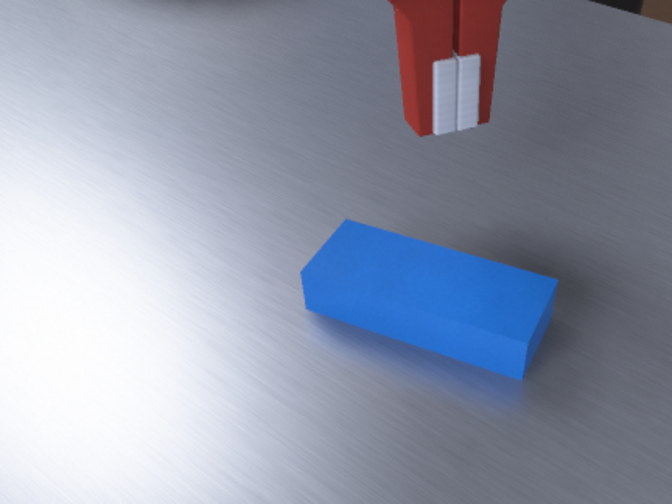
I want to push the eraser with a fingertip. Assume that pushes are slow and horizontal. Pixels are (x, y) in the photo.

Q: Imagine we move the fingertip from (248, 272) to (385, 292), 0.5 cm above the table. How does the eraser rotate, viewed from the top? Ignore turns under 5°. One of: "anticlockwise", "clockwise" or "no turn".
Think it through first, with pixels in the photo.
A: In the photo, it goes mostly right.
The center of mass is at (428, 295).
The push's line passes through the center of mass.
Pushing right, through the center of mass, slides it with almost no turn.
Answer: no turn
